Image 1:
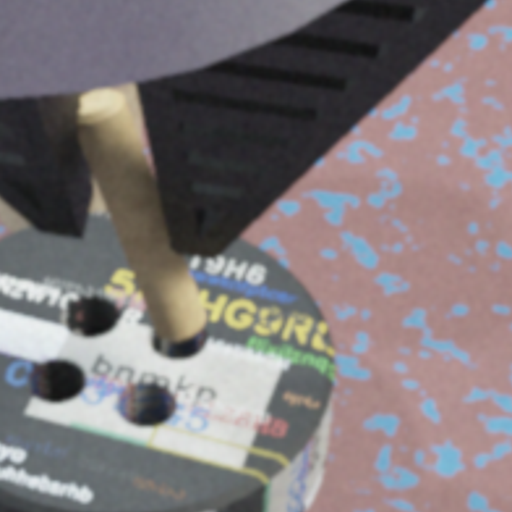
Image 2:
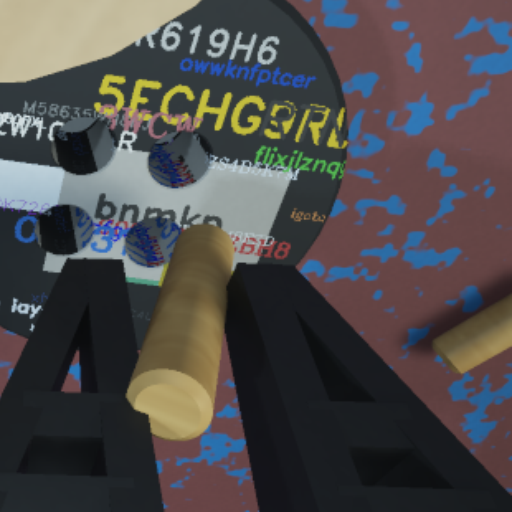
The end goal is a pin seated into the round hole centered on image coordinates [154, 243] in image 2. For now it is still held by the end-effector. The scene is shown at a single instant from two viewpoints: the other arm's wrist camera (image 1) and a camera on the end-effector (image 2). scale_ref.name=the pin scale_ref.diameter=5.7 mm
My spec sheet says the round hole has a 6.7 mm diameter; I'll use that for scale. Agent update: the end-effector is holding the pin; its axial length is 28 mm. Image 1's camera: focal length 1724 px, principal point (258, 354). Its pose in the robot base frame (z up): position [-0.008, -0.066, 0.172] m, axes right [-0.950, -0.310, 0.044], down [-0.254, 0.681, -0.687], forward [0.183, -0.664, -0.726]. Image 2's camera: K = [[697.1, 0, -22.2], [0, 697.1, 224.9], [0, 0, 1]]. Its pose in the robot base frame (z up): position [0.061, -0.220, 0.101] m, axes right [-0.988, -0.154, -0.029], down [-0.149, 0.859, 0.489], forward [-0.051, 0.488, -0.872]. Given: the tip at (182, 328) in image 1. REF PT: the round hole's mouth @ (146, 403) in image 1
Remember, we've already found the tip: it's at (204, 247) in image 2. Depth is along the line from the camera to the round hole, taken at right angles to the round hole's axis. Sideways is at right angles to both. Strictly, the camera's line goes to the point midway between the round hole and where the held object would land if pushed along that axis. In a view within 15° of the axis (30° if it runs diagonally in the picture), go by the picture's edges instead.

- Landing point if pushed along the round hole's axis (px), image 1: (181, 378)
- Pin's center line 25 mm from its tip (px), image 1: (105, 130)
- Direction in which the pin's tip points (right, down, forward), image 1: [0.28, 0.77, 0.58]
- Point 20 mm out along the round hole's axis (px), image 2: (196, 358)
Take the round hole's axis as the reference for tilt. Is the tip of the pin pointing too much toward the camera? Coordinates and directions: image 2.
No
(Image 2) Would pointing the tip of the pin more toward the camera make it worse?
No
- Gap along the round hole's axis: 7.9 mm
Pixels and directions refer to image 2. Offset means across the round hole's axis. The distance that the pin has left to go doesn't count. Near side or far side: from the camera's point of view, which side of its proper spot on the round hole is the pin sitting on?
Near side
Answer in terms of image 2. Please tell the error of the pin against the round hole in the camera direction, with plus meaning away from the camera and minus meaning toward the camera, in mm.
-2.5 mm
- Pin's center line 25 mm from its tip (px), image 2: (173, 384)
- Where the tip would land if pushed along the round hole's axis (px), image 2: (186, 210)
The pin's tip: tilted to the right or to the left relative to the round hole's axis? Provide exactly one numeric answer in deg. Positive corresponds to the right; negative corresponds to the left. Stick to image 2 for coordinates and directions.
15
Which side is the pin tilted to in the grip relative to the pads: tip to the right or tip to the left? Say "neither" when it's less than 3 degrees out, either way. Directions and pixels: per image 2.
Right
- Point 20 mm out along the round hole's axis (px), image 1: (146, 270)
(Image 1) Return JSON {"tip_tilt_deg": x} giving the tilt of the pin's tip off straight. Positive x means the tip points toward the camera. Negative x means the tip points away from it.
{"tip_tilt_deg": 10}
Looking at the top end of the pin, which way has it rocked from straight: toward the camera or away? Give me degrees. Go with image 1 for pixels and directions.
Away from the camera, 10°
